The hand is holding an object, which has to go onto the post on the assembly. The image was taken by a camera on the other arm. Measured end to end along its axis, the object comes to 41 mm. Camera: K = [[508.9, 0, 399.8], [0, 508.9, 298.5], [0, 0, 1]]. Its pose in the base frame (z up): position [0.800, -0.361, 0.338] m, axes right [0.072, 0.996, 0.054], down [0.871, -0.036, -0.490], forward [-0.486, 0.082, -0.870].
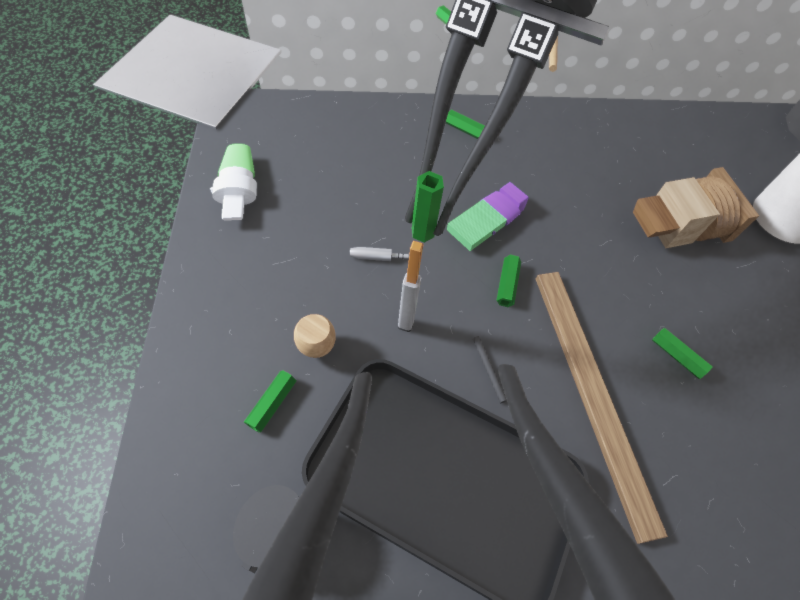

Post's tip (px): [417, 245]
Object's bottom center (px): [422, 232]
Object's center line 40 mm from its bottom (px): [430, 182]
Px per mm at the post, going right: 1.8
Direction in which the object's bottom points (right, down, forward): [-0.05, 0.49, 0.87]
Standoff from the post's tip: 11.8 mm
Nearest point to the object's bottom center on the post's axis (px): [418, 232]
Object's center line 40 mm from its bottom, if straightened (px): [430, 182]
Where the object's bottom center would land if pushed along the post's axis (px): [420, 245]
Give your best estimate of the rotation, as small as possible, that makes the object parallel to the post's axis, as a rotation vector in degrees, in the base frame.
[0, 0, 0]
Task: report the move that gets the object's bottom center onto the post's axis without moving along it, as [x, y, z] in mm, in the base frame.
[0.0, -2.3, 0.0]
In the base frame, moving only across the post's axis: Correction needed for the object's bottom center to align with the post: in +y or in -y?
-y
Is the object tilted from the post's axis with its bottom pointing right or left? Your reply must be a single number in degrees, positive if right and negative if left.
0
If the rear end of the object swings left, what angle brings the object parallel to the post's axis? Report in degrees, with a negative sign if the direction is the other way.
0
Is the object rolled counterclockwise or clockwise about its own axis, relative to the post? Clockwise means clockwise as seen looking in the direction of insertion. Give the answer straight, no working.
Clockwise
